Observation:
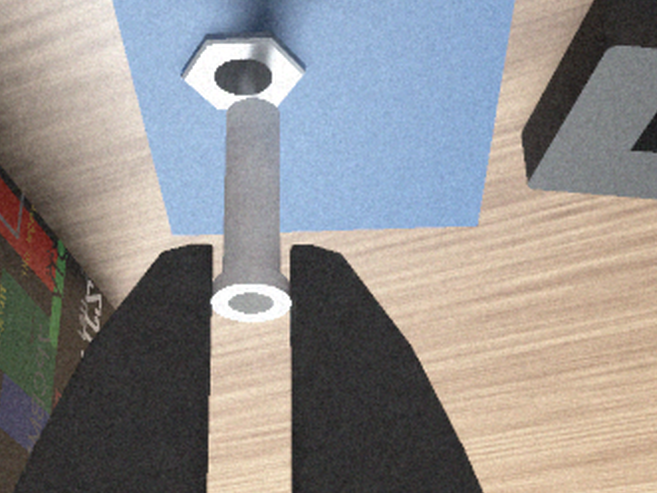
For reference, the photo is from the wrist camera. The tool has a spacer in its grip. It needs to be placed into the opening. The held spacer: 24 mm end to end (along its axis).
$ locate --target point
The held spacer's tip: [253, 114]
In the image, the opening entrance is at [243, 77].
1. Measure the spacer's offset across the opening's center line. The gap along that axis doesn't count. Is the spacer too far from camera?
Yes

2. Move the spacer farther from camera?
No

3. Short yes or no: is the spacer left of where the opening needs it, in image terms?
No

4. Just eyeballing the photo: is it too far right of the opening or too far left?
It's too far right.

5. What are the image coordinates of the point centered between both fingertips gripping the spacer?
[251, 252]

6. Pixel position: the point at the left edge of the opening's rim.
[213, 76]

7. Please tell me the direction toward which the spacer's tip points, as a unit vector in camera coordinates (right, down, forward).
[0.00, -0.86, 0.51]

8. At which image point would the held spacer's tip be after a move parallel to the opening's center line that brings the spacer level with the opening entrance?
[253, 96]
